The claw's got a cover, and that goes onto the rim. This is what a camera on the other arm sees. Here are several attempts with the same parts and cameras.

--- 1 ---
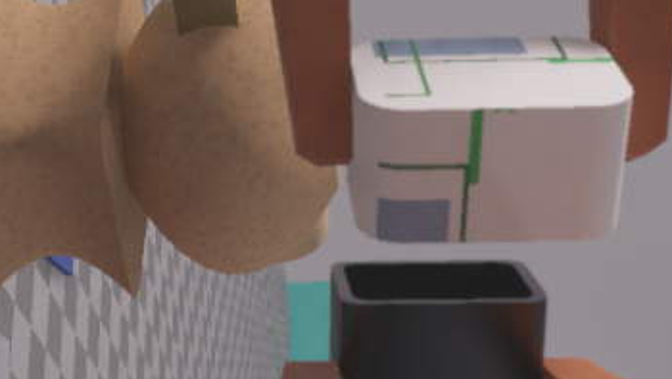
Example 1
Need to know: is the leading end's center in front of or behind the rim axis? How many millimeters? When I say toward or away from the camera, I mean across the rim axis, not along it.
In front, 0.1 mm

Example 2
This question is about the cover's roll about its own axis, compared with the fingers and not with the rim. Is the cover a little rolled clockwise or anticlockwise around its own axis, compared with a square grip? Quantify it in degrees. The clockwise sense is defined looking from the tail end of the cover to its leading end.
Clockwise, 1°

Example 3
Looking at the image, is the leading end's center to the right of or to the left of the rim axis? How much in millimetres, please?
Right, 4.2 mm

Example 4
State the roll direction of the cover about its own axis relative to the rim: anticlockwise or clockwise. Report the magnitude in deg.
Clockwise, 1°

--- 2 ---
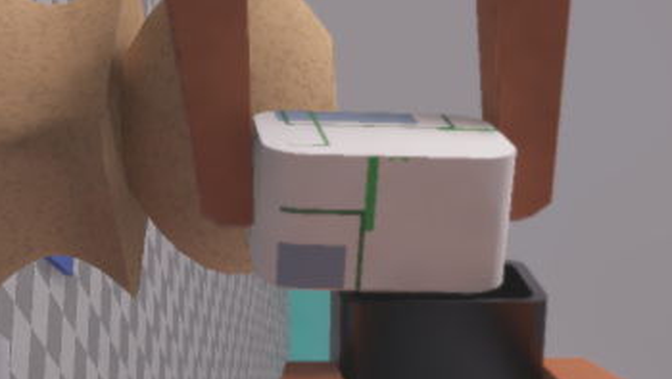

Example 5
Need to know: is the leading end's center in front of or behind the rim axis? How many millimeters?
Behind, 3.0 mm

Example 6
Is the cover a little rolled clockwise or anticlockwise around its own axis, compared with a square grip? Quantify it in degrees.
0°

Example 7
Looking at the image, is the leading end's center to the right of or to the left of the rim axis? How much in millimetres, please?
Left, 7.6 mm

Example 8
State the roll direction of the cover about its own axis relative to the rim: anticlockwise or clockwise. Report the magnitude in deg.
Anticlockwise, 2°

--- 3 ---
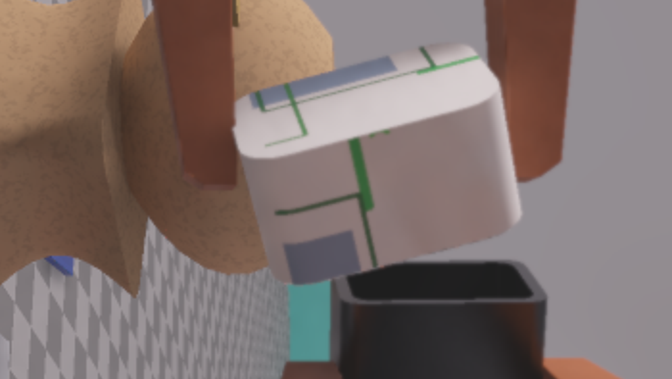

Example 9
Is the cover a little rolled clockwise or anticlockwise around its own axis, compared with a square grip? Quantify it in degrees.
Anticlockwise, 1°

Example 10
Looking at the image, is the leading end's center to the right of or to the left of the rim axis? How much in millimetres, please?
Left, 5.9 mm

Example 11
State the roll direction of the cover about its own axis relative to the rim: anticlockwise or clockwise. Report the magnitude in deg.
Anticlockwise, 3°

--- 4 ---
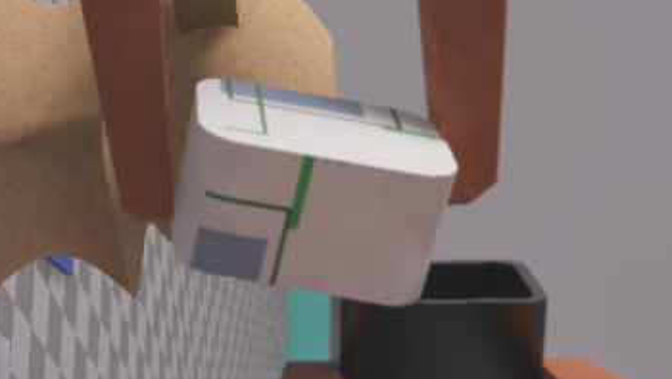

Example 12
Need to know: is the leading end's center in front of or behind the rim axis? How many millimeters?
In front, 2.3 mm

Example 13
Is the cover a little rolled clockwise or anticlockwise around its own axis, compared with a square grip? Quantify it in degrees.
Clockwise, 1°

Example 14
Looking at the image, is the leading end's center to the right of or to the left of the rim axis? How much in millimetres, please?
Left, 16.5 mm

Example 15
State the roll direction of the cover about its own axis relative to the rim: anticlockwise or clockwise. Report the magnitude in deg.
Anticlockwise, 1°

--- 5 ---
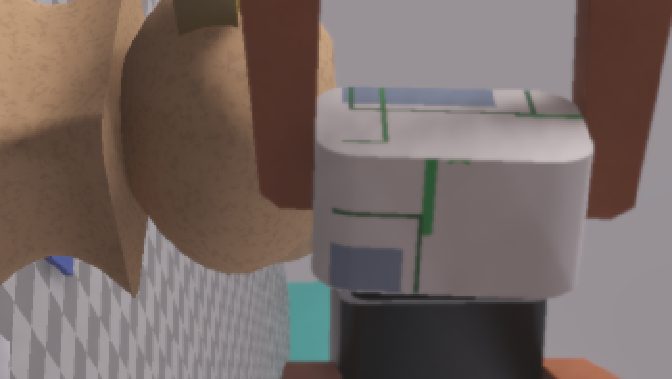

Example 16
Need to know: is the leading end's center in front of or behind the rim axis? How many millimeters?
In front, 4.6 mm

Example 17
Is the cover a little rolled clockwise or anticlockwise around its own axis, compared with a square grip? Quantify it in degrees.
0°

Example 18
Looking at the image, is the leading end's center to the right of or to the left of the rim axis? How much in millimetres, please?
Right, 0.3 mm

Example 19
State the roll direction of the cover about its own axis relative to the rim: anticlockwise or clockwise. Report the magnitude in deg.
Clockwise, 6°
